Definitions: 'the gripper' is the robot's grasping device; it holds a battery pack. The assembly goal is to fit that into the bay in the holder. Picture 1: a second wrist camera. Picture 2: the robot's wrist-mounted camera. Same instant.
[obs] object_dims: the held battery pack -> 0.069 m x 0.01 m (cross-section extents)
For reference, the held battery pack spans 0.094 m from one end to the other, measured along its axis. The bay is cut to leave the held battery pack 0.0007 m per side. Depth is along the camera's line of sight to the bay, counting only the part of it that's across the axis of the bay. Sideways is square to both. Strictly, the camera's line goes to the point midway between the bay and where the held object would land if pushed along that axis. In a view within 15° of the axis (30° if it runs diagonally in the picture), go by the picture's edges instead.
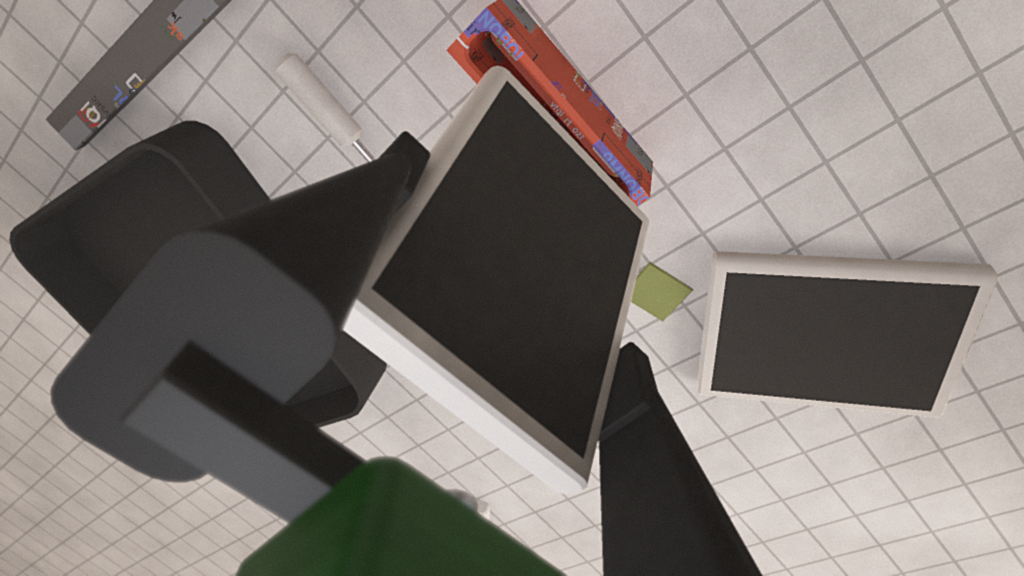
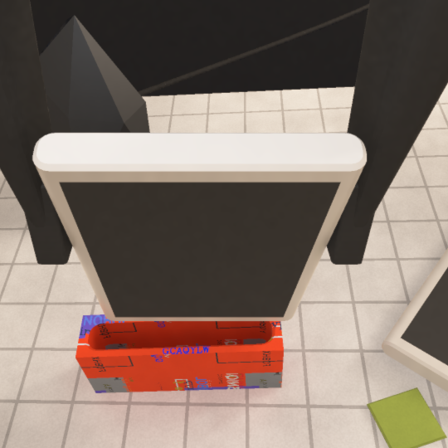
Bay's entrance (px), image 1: (550, 125)
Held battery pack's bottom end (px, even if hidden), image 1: (570, 154)
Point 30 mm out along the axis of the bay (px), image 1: (532, 160)
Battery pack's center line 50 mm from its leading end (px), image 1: (524, 262)
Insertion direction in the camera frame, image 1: [0.22, -0.53, 0.82]
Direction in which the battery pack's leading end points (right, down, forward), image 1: [0.29, -0.68, 0.67]
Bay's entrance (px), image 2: (178, 332)
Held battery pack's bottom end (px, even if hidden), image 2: (199, 308)
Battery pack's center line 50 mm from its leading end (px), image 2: (199, 246)
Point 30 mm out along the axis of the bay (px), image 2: (168, 287)
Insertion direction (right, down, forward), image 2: [0.09, 0.66, 0.74]
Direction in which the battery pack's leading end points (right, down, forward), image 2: [0.00, 0.50, 0.87]
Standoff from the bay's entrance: 11.5 mm
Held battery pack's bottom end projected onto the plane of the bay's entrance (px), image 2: (202, 324)
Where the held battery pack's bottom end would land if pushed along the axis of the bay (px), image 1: (575, 141)

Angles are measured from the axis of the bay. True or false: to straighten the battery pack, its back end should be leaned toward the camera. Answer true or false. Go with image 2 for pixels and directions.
false

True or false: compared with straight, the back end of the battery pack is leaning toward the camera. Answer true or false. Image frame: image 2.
true

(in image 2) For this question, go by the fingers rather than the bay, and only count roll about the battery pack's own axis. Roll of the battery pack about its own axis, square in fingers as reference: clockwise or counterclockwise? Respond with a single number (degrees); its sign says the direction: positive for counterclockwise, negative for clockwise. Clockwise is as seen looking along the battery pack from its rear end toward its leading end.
0

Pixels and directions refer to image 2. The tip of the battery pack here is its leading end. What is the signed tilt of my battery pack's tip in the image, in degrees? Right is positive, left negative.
-3°

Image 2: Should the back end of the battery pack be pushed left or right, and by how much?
Left, 3°

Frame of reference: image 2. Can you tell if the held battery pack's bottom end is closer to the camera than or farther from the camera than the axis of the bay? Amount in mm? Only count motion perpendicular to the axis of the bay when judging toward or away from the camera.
Farther, 0.9 mm
